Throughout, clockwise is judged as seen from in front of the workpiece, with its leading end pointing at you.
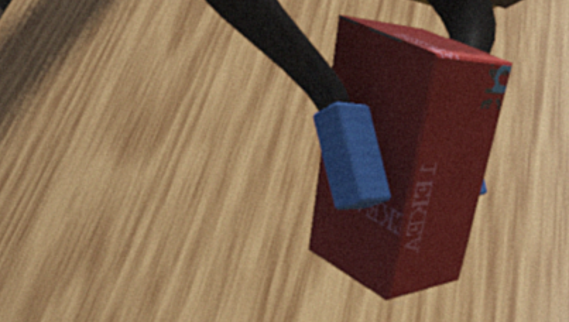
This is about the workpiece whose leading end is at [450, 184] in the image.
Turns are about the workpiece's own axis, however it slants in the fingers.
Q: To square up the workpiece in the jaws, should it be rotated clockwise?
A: yes
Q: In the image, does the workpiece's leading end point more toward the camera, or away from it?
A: toward
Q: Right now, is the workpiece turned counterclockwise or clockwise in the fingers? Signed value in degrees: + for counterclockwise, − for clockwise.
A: 3
